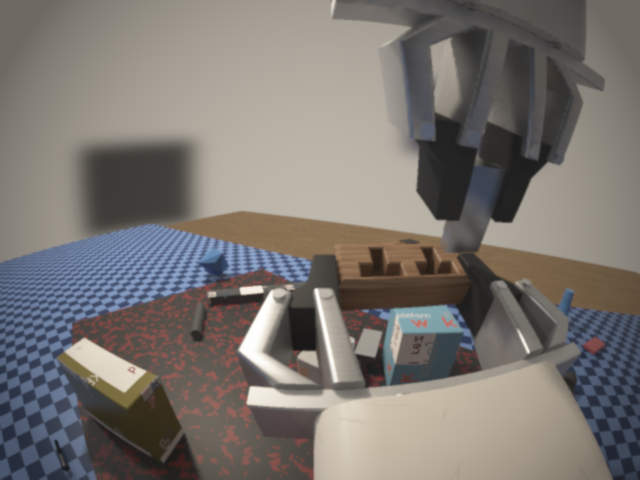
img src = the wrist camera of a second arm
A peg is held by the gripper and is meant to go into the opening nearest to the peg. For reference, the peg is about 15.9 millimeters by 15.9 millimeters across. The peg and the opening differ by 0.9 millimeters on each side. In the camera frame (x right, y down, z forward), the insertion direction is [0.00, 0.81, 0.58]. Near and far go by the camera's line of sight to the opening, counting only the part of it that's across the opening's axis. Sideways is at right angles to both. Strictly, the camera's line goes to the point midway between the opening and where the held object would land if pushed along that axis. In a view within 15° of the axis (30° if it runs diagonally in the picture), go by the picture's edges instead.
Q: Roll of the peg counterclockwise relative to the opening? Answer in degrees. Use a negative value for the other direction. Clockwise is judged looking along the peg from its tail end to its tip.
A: 0
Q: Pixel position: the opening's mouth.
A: x=433, y=259
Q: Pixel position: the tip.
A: x=454, y=240
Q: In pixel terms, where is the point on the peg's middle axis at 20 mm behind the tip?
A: x=467, y=198
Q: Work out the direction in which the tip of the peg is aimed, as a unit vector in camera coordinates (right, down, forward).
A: [0.00, 0.81, 0.59]
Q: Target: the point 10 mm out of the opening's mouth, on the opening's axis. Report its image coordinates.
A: x=439, y=241
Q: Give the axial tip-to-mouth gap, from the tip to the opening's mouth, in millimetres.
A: 11.2
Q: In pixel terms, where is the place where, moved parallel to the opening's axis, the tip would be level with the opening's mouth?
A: x=446, y=261
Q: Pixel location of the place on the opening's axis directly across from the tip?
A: x=440, y=238
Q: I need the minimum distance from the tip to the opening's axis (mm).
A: 6.4
